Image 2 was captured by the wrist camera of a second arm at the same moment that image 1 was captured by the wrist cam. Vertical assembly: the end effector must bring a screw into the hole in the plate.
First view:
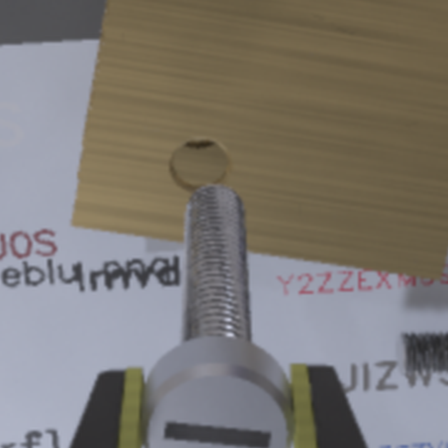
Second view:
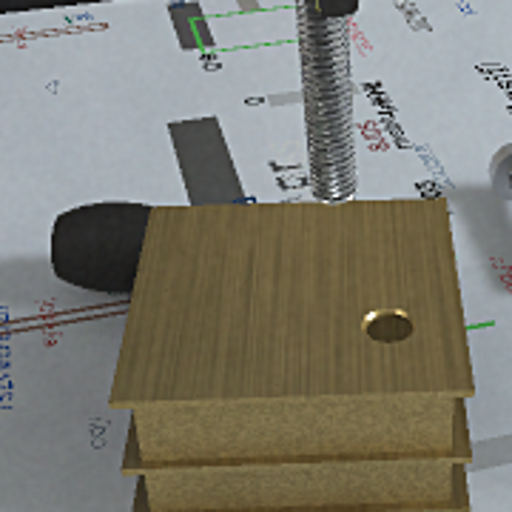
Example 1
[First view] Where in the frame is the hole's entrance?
(200, 165)
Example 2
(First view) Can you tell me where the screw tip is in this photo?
(215, 209)
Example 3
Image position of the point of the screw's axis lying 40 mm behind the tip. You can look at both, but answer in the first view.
(217, 394)
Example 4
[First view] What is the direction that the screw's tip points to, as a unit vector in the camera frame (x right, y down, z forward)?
[-0.01, -0.28, 0.96]
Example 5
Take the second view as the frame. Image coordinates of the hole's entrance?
(388, 325)
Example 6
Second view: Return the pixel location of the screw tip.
(334, 192)
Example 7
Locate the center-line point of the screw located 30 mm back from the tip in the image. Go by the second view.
(323, 31)
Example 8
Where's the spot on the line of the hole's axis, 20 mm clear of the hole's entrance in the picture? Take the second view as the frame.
(387, 234)
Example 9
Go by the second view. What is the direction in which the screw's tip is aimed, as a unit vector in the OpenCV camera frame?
[0.03, 0.80, 0.60]
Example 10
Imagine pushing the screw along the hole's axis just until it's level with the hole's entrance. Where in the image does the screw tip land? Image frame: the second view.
(340, 329)
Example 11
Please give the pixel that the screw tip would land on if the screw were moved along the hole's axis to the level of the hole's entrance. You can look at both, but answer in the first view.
(207, 114)
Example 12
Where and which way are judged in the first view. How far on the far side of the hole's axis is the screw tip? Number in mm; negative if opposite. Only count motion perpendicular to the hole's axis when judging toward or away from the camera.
-8.8
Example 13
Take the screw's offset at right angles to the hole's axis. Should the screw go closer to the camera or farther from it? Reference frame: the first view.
Farther
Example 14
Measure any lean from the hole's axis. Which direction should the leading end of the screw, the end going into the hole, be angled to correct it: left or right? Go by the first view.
left
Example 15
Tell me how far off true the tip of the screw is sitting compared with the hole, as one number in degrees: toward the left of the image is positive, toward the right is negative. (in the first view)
-2°
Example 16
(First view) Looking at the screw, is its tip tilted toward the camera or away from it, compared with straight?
away
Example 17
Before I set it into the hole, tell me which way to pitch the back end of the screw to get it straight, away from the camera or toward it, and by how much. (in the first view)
Away from the camera by 2°
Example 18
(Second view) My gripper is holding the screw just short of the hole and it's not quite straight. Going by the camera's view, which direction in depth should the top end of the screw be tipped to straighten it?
Away from the camera
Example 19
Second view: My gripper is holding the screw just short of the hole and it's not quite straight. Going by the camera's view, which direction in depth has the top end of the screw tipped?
Toward the camera
